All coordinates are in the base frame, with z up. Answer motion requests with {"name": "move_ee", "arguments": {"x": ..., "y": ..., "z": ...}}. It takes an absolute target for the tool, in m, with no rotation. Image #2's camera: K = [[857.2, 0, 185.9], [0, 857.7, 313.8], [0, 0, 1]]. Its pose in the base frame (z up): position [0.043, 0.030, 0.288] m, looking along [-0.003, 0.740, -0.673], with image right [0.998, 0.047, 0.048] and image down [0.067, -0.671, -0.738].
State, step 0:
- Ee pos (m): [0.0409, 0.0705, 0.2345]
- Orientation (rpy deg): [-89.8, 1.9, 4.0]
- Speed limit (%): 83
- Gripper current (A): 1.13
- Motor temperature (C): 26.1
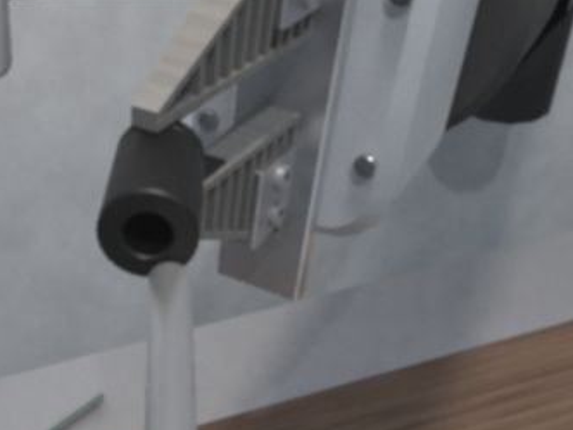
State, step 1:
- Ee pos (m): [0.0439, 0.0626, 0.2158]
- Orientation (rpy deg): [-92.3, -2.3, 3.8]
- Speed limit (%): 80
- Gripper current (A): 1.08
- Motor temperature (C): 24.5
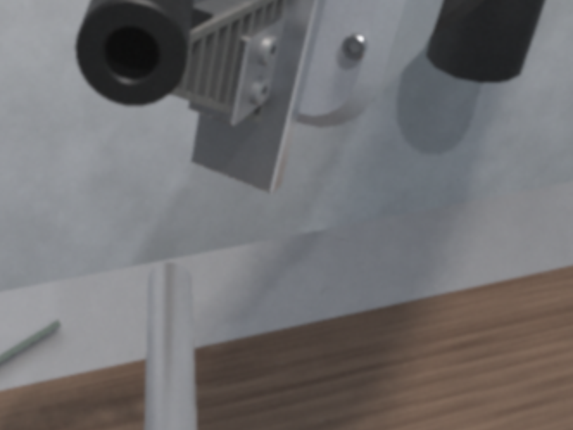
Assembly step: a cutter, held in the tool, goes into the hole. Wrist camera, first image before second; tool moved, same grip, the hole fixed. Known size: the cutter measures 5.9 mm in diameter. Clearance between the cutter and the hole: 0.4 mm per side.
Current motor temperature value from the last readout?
24.5 C
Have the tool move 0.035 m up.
{"name": "move_ee", "arguments": {"x": 0.0439, "y": 0.0626, "z": 0.2508}}
